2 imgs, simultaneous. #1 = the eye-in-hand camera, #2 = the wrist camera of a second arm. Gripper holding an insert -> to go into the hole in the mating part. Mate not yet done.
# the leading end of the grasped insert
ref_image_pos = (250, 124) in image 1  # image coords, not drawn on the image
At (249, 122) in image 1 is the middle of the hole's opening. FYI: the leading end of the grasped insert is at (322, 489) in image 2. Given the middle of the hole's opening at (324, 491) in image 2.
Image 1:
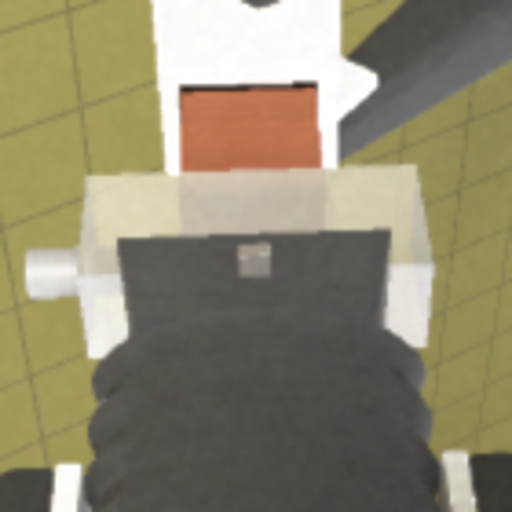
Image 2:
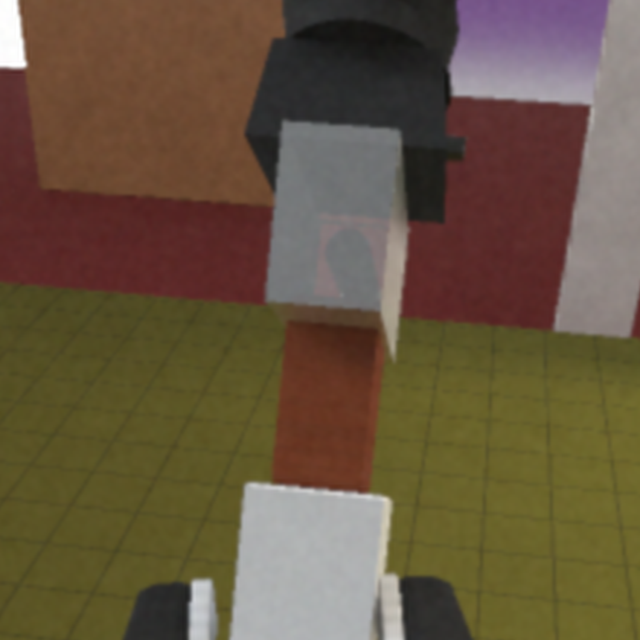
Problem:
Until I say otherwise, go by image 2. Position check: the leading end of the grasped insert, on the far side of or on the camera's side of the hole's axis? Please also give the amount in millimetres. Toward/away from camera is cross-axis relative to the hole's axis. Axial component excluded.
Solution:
0.0 mm
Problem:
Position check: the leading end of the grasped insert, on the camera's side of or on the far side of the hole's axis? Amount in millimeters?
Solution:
0.0 mm
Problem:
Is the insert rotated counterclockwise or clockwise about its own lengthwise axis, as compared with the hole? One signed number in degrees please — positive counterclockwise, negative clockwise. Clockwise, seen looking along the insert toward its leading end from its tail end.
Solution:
0
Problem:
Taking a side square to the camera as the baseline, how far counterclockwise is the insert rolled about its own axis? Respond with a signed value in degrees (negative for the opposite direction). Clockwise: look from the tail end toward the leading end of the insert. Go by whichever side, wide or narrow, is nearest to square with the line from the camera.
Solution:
-6
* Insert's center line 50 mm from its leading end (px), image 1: (259, 394)
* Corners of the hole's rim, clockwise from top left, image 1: (176, 85), (320, 80), (319, 157), (182, 161)
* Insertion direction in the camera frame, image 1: [-0.03, -0.74, 0.67]
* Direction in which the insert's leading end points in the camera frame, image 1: [-0.03, -0.74, 0.68]
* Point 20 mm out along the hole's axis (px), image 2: (341, 328)
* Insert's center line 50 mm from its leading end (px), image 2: (366, 72)
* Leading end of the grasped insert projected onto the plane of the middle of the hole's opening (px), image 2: (322, 491)
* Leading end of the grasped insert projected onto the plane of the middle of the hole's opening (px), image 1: (250, 123)
